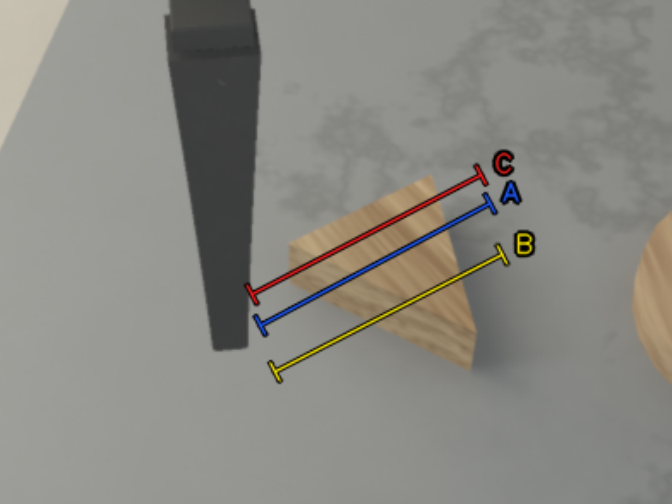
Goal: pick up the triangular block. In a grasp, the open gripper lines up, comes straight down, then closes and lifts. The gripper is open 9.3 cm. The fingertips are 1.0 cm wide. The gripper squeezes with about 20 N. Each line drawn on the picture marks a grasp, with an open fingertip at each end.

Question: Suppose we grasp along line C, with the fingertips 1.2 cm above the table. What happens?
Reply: It's held firmly, and lifts cleanly.
